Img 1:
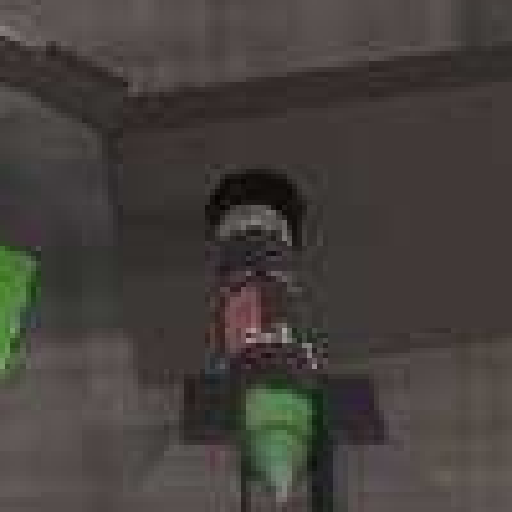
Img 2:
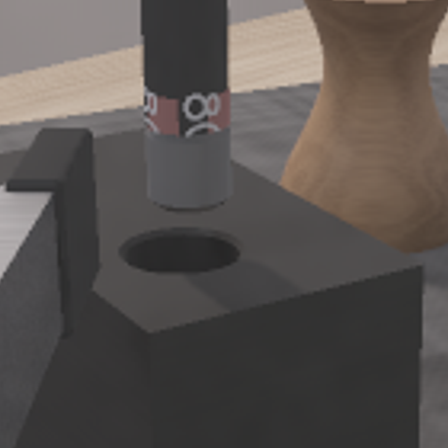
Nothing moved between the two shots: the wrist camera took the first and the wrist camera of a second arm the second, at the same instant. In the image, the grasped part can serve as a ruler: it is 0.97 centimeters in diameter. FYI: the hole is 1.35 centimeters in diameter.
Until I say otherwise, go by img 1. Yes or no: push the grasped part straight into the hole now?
Yes. It's lined up and straight, so push it straight in.
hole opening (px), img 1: (253, 220)
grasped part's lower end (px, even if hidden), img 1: (251, 238)
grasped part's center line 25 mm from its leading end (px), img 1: (257, 284)
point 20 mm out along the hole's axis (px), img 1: (257, 256)
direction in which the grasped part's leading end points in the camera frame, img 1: [0.00, -0.31, 0.95]
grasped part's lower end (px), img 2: (189, 201)
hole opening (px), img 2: (182, 250)
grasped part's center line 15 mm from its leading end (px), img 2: (186, 77)
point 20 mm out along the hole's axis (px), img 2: (178, 86)
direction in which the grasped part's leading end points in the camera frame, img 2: [-0.01, 0.95, 0.32]
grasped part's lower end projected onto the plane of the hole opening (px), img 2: (190, 249)
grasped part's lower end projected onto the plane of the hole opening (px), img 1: (250, 227)
